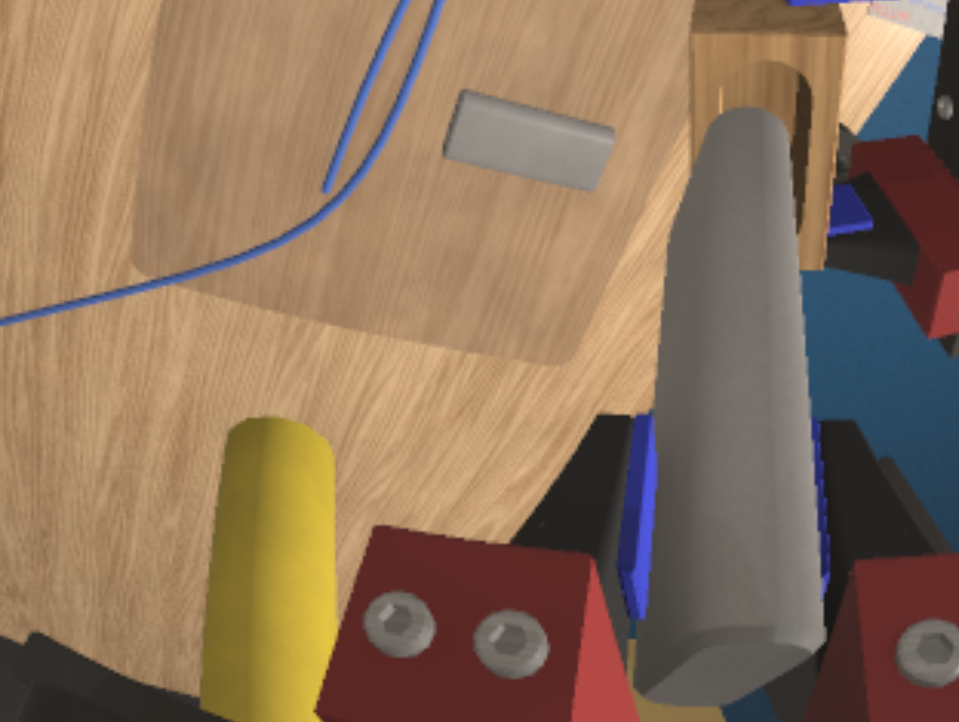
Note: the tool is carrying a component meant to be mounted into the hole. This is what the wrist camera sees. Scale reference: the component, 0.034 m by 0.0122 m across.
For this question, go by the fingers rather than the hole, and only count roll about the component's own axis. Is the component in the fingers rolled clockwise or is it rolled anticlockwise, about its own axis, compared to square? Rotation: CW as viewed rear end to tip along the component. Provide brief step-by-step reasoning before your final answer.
Across its tip, its midline runs from (694, 181) to (755, 195)
Square in the fingers, that would run from (693, 188) to (756, 189)
So it's rolled about 16° clockwise
=> clockwise
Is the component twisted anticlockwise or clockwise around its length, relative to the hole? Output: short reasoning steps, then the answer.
Across its tip, its midline runs from (694, 181) to (755, 195)
Matched to the hole, that would run from (693, 188) to (756, 189)
So it's rolled about 16° clockwise
=> clockwise
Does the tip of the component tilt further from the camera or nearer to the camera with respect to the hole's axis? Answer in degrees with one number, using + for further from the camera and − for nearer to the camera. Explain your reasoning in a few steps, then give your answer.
Tip at (725, 188)
50 mm back along its center line: (720, 482)
If it were straight, that would be at (716, 457)
The difference has a component of 26.3 px further from the camera
At about 4.98 px/mm, that's 26.3 / 4.98 = 5.3 mm
Its rear end leans asin(5.3 / 50) = 6° that way, so its tip points nearer to the camera
=> -6
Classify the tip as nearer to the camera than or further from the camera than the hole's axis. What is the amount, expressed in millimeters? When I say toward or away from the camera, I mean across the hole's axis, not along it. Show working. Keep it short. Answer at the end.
Tip at (725, 188), hole at (763, 164)
Gap along the axis ≈ 1.8 mm
Pushed straight in, it lands at (725, 182)
Its miss has a component of 18.2 px further from the camera
Scale that way ≈ 5.3 px/mm
Offset = 18.2 / 5.3 = 3.4 mm
=> further, 3.4 mm
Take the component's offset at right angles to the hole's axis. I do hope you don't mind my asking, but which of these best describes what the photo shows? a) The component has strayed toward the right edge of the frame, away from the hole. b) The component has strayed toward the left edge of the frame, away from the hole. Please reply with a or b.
b
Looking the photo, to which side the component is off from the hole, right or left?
Left
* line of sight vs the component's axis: 41 degrees
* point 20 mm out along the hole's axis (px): (766, 246)
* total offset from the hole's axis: 6.8 mm
